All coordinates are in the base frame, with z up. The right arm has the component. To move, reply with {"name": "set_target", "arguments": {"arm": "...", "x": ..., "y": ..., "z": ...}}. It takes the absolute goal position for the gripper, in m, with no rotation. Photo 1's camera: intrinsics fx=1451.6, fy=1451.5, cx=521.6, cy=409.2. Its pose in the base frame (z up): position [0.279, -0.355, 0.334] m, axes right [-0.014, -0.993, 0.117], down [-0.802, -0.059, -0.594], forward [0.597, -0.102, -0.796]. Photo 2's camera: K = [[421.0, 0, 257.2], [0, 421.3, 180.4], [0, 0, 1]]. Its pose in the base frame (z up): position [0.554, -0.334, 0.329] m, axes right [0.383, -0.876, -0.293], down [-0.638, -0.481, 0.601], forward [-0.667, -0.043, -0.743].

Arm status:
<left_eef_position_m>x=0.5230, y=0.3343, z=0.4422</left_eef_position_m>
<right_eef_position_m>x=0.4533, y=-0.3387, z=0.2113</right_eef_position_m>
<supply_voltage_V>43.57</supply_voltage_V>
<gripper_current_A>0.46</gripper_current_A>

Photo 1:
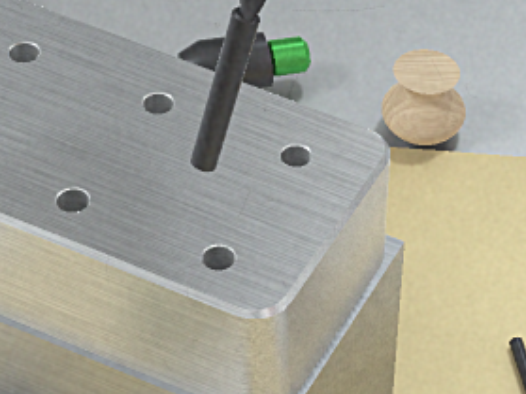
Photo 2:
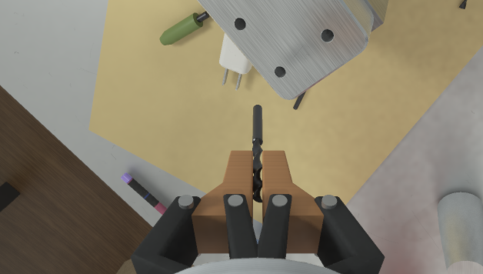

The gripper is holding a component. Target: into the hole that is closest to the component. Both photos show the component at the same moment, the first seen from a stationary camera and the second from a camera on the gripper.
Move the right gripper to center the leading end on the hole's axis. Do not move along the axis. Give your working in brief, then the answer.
Now at x=0.4533, y=-0.3387, z=0.2113
Move by x=0.0062, y=-0.0004, z=0.0000
x: 0.4533 + 0.0062 = 0.4595
y: -0.3387 - 0.0004 = -0.3391
z: 0.2113 + 0.0000 = 0.2113
Answer: {"name": "set_target", "arguments": {"arm": "right", "x": 0.4595, "y": -0.3391, "z": 0.2113}}
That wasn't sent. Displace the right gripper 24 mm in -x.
{"name": "set_target", "arguments": {"arm": "right", "x": 0.4293, "y": -0.3387, "z": 0.2113}}
